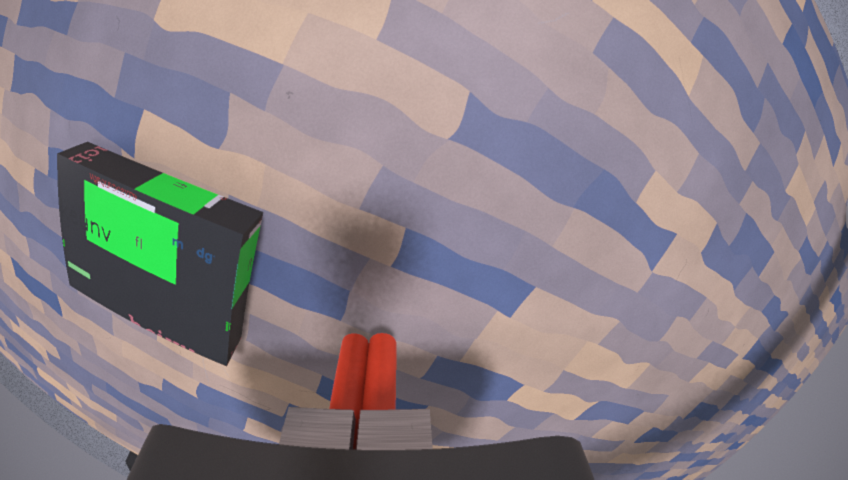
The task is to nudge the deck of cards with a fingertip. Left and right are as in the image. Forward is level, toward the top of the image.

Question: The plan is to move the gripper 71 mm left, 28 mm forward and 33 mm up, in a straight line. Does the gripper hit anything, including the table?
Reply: No

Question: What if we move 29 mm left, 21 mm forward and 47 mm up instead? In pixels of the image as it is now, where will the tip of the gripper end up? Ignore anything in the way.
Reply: (250, 396)

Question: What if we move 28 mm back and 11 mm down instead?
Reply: (376, 368)
